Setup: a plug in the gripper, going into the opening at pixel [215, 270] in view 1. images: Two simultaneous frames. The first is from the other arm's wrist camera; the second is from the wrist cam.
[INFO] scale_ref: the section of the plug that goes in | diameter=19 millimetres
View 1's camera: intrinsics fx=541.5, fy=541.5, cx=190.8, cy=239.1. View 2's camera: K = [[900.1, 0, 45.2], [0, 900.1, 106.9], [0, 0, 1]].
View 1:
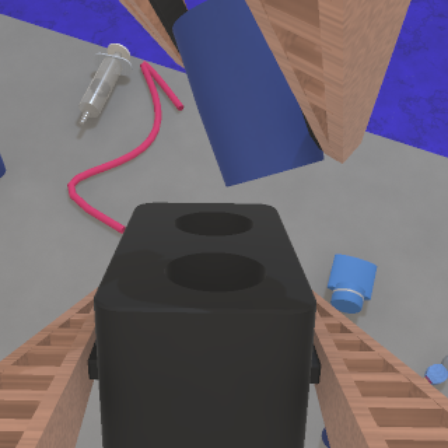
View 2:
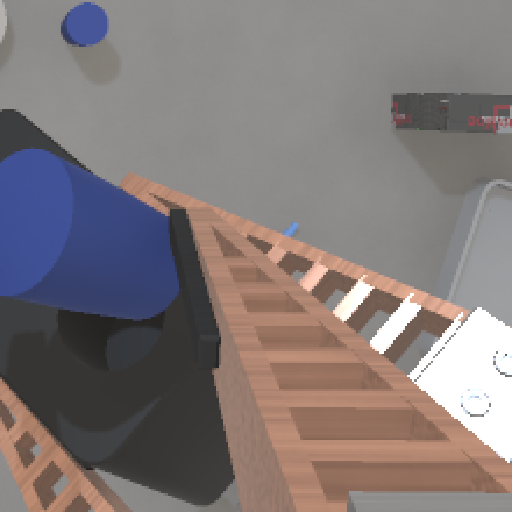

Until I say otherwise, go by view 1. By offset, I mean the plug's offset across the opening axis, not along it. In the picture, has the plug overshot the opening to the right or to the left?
It has overshot to the right.

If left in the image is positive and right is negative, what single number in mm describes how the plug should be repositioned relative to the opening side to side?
+9.9 mm

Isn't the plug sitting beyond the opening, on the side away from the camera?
No

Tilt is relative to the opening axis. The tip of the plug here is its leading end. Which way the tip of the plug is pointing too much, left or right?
It points too much to the right.

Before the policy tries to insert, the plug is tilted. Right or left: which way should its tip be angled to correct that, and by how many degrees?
Left, 17.2 degrees

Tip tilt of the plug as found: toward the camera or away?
As found, the tip is tilted 12.7° toward the camera.

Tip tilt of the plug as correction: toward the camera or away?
As correction, the tip should be tilted 12.7° away from the camera.

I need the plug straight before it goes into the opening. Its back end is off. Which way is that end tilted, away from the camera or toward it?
Away from the camera.
